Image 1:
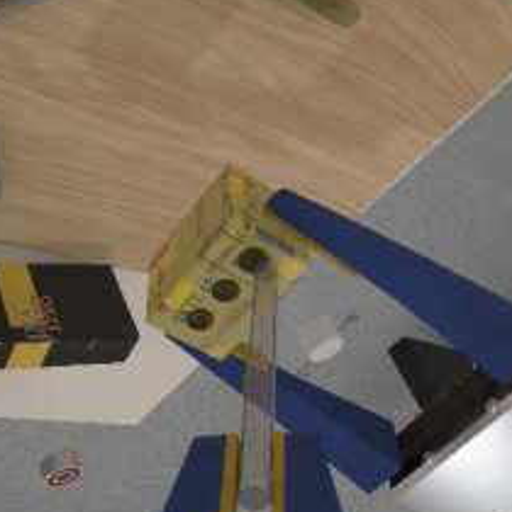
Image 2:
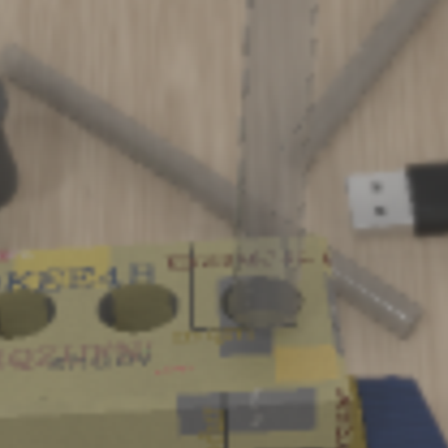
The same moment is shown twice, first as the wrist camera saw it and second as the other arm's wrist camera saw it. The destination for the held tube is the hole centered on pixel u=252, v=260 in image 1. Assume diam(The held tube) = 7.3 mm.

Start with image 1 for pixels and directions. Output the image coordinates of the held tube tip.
[266, 272]
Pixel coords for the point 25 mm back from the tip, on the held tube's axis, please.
[264, 309]
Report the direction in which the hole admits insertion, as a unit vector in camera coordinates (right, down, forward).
[-0.10, -0.72, 0.69]
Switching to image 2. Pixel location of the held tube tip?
[264, 313]
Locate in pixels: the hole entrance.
[261, 300]
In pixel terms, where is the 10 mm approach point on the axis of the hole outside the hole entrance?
[259, 226]
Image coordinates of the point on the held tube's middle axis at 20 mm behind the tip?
[274, 139]
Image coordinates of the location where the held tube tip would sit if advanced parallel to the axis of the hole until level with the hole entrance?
[264, 329]
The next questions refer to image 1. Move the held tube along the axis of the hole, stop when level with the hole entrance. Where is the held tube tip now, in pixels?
[266, 268]
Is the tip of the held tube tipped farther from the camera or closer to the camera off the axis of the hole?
Farther
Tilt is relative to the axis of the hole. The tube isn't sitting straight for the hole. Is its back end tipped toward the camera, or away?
Toward
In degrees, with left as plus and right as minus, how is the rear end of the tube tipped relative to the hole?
+4.5°
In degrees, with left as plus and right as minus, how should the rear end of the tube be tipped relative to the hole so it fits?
-4.5°
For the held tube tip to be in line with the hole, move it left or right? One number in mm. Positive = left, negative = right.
3.9
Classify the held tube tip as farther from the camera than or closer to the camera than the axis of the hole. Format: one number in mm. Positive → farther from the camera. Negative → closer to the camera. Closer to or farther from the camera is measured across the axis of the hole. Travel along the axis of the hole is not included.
3.4
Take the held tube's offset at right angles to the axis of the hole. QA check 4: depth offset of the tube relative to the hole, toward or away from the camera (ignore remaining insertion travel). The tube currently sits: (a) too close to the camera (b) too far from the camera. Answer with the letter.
b
